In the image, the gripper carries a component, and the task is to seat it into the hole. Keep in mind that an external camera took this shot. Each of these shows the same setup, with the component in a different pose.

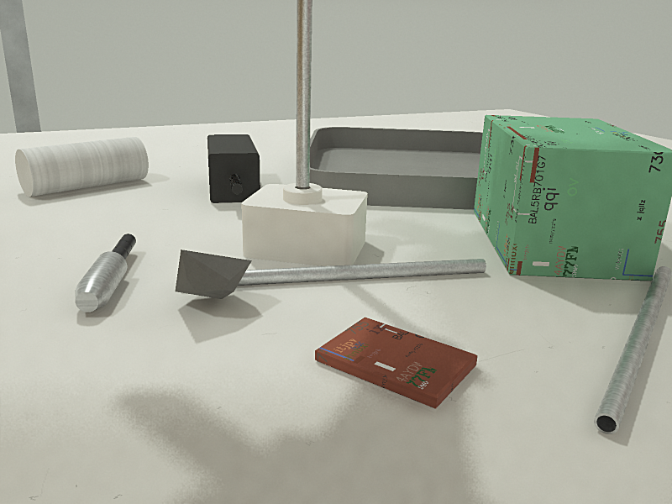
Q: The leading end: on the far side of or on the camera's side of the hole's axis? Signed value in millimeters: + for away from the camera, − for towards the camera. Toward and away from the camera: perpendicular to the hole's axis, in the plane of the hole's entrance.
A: 0
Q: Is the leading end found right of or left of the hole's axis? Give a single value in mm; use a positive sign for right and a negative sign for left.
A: 0
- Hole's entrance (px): [302, 187]

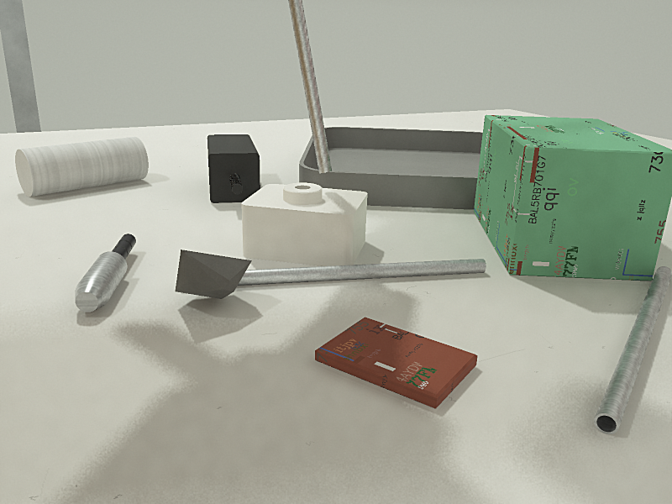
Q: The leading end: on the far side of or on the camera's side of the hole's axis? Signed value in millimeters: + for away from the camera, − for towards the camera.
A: +15
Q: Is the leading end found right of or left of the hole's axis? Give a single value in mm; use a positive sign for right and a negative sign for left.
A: +10
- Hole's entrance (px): [302, 187]

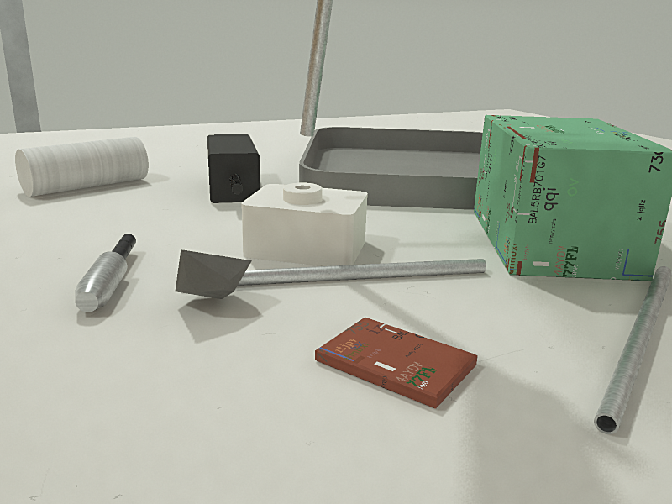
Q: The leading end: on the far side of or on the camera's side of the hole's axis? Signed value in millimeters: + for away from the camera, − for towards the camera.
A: -1
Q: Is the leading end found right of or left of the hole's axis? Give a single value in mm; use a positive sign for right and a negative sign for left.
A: +2
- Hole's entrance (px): [302, 187]

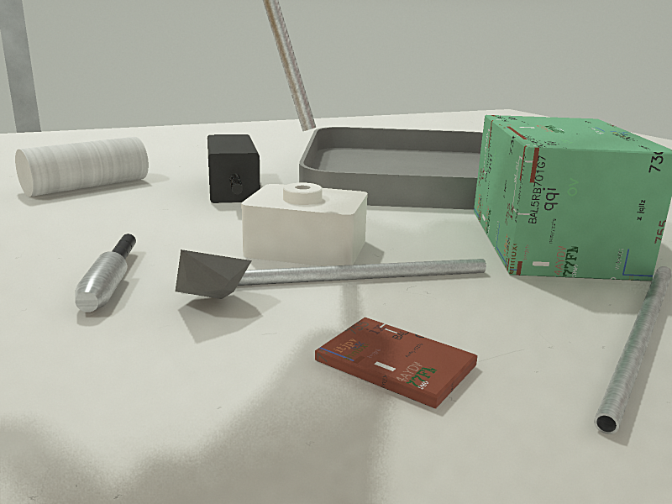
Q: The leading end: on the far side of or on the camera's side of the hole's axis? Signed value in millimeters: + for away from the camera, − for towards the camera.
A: -2
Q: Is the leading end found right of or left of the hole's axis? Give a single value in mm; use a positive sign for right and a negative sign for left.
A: +3
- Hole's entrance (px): [302, 187]

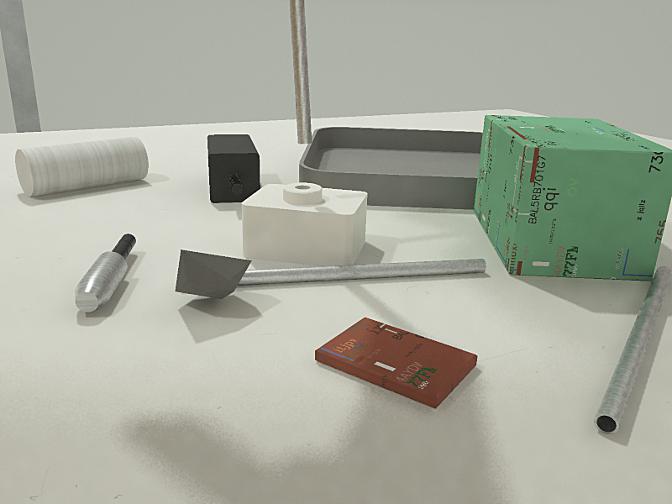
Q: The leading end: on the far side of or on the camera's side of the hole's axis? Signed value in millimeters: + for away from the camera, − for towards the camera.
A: +1
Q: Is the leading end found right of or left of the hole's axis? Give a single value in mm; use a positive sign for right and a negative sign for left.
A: +1
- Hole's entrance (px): [302, 187]

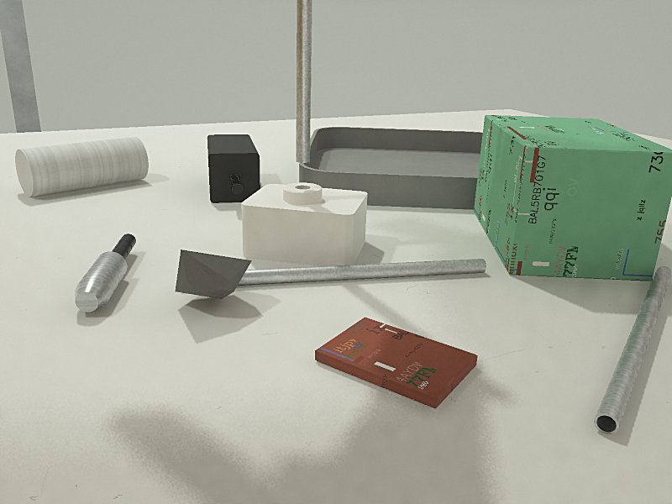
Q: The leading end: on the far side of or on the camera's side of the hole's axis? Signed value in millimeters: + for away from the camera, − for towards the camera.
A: 0
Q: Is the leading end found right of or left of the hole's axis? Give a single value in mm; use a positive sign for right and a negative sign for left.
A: 0
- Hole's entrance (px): [302, 187]

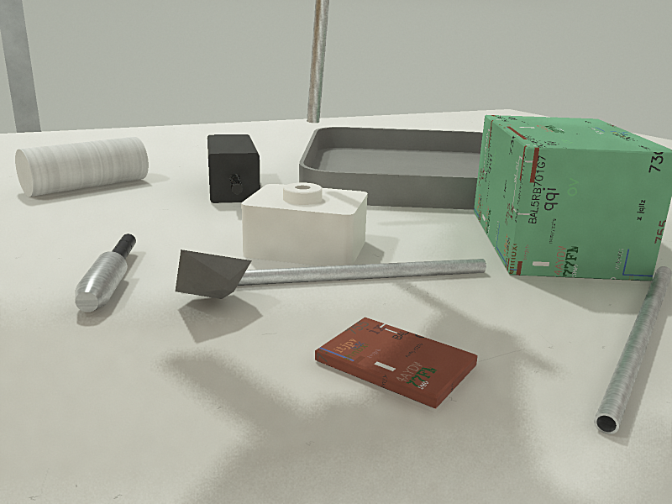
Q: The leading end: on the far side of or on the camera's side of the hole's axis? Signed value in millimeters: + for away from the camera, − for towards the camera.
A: +29
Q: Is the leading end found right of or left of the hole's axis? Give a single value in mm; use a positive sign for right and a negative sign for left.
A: +4
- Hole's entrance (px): [302, 187]

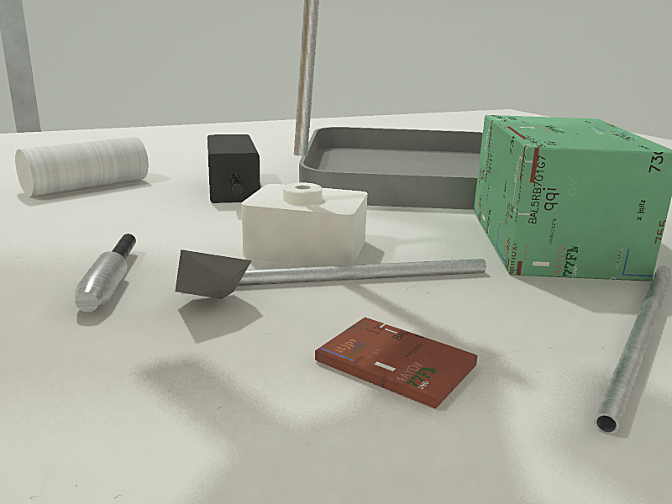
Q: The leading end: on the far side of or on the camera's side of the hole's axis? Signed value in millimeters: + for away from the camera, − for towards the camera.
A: -1
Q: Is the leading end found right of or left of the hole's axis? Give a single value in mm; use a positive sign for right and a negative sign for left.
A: -1
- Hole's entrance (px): [302, 187]
